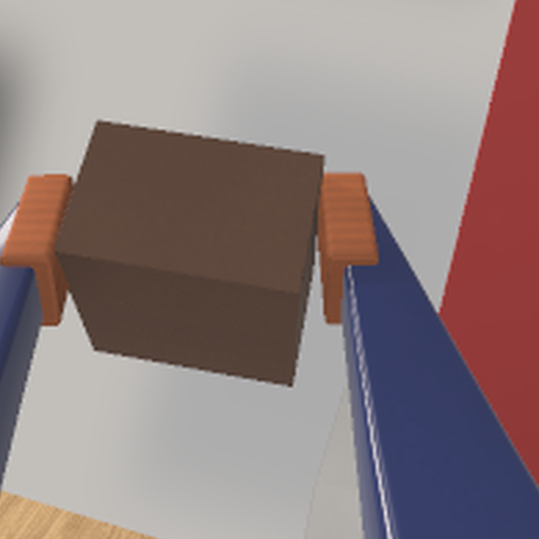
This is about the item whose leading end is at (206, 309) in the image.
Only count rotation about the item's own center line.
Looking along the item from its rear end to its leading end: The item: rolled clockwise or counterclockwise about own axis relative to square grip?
Clockwise
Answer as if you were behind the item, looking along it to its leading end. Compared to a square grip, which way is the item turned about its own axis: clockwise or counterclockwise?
Clockwise
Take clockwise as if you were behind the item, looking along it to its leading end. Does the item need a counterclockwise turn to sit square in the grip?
Yes
